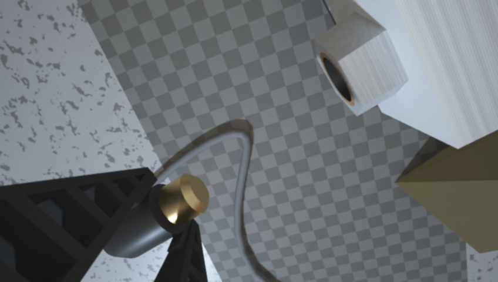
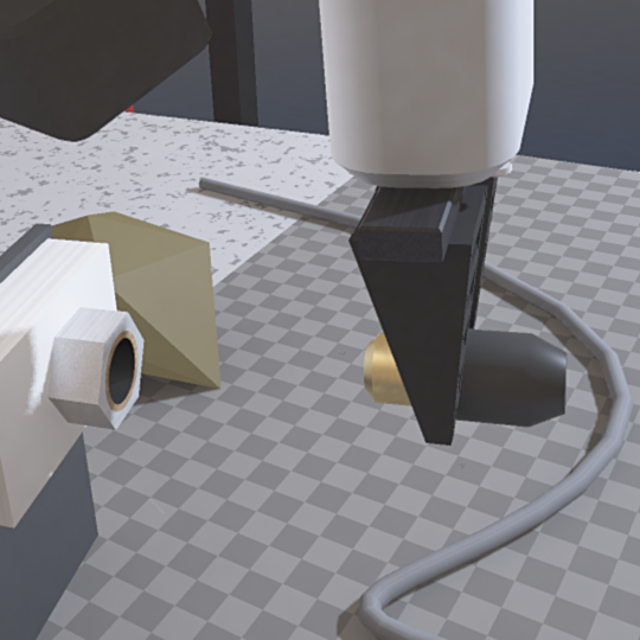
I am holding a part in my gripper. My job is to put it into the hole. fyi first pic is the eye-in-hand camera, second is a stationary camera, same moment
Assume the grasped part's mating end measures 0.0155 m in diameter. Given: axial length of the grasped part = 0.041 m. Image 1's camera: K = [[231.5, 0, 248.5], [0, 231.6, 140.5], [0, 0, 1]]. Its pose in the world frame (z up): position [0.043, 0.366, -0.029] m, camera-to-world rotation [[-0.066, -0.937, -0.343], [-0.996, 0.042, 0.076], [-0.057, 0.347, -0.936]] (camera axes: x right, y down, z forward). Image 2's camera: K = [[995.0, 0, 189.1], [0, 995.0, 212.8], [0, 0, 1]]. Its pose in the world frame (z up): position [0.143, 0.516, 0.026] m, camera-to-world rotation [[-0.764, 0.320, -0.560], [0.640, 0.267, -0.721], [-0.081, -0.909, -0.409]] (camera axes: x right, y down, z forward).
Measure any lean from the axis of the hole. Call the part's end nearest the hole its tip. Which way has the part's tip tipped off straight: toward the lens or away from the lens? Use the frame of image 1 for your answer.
Away from the lens, by 3.4°.

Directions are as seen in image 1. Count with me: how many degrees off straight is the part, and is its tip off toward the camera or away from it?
3.4 degrees, away from the camera.

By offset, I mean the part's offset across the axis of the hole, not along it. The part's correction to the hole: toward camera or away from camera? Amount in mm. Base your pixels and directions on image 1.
Away from camera, 3.6 mm.

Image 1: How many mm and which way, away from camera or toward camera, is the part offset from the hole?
3.6 mm toward the camera.

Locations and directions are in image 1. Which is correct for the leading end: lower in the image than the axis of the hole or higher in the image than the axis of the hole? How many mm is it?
lower, 7.2 mm

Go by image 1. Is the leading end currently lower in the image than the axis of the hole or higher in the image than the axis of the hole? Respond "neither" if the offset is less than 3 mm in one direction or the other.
lower
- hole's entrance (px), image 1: (336, 79)
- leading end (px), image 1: (200, 189)
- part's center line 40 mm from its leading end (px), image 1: (117, 238)
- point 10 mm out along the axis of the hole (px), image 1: (308, 97)
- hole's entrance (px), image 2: (122, 370)
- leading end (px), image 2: (368, 366)
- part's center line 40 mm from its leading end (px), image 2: (560, 382)
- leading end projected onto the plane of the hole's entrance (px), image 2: (128, 338)
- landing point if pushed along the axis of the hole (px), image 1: (351, 98)

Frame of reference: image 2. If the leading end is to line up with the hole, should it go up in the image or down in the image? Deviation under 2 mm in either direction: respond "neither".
down

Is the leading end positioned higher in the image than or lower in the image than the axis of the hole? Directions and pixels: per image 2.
higher
